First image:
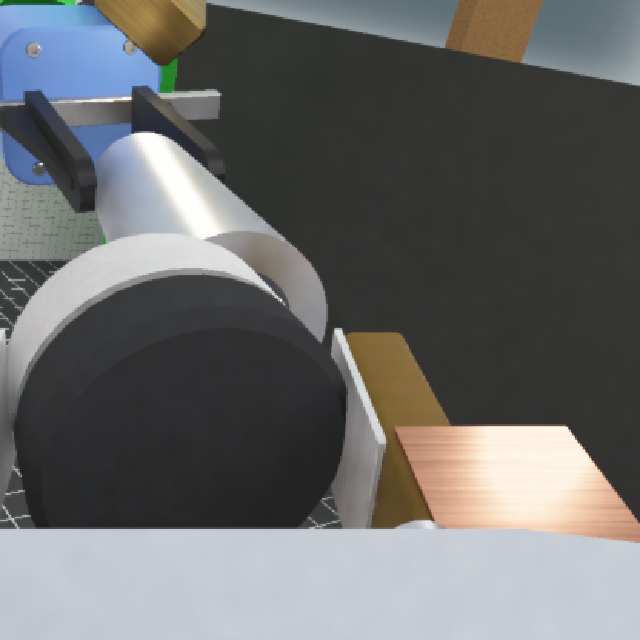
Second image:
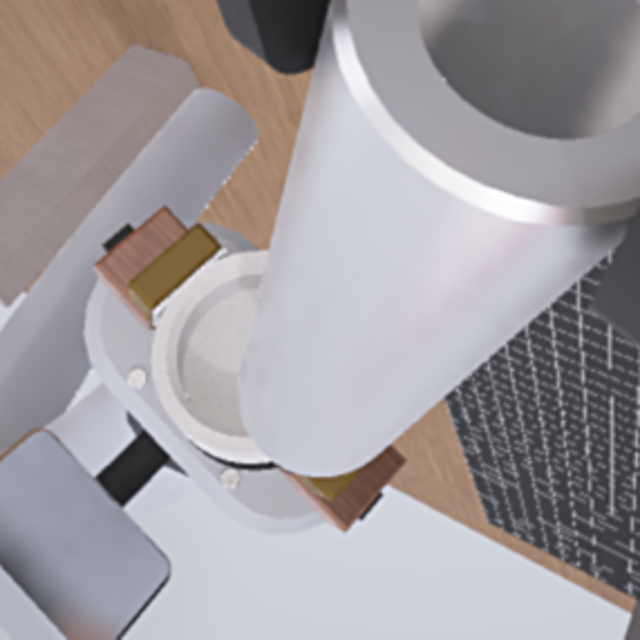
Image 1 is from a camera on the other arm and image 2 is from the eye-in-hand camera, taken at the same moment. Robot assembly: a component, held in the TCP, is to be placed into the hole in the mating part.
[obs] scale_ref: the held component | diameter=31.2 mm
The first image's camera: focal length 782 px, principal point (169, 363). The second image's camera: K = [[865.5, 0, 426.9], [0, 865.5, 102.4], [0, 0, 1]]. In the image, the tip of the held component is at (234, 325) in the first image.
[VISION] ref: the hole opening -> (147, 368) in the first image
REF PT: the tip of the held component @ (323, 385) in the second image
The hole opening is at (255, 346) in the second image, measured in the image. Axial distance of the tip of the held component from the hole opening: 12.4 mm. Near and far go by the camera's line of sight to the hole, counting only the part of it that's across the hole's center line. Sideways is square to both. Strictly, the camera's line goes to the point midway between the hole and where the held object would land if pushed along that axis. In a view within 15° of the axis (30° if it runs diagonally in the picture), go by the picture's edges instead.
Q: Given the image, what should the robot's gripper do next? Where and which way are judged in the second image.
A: Tilt the component's rear end 9° left, pivoting on its tip. Move the component 14.5 mm left and 10.3 mm up in the image. Then push it straight in.
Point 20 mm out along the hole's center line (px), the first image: (117, 308)
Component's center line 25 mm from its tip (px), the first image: (204, 279)
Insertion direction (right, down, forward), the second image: [-0.08, 0.51, 0.85]
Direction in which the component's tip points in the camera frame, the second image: [-0.24, 0.51, 0.83]
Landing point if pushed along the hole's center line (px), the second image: (324, 400)
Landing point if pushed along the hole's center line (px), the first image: (263, 362)
